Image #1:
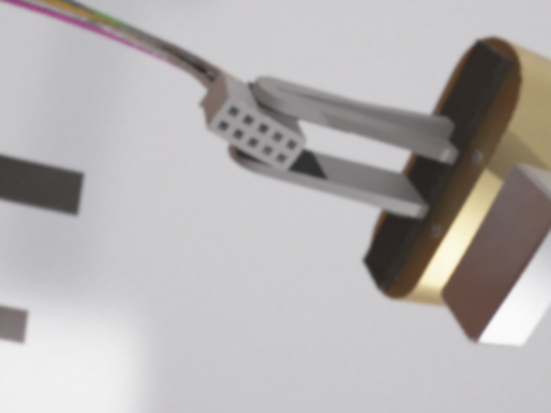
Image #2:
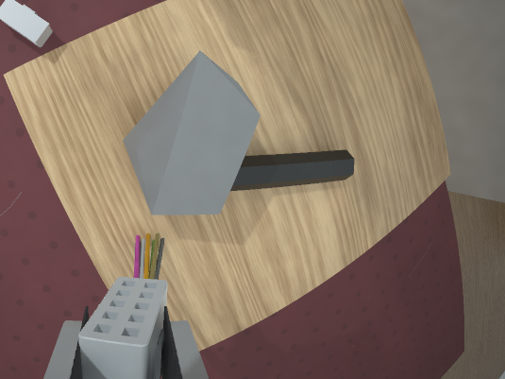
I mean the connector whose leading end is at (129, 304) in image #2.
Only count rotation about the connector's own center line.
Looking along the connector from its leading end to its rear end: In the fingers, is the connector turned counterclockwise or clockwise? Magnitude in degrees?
13° clockwise
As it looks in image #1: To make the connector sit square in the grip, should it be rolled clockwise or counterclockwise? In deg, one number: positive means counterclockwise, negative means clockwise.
13
